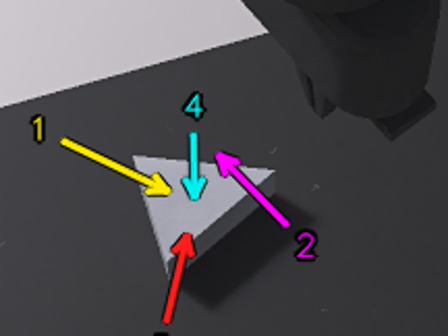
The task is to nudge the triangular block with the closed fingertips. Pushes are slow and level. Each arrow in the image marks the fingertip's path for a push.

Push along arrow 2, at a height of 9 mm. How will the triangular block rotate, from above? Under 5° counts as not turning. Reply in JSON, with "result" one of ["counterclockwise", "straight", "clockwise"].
{"result": "counterclockwise"}
